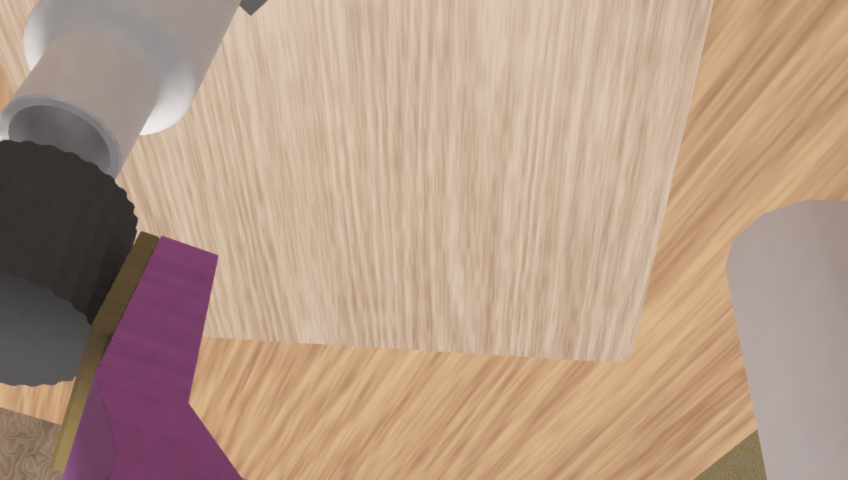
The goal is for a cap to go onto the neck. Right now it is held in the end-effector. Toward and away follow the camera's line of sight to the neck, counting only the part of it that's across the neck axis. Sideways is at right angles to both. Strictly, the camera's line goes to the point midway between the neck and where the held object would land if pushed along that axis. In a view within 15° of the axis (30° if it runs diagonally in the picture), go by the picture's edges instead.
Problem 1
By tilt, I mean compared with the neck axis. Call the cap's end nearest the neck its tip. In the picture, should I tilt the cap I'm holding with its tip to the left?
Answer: No

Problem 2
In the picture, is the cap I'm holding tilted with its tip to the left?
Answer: Yes

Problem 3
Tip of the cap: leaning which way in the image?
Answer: Left

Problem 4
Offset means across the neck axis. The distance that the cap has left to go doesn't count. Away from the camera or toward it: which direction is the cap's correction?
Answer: Away from the camera.

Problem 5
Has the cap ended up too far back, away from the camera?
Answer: No

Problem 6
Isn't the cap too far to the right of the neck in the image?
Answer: Yes
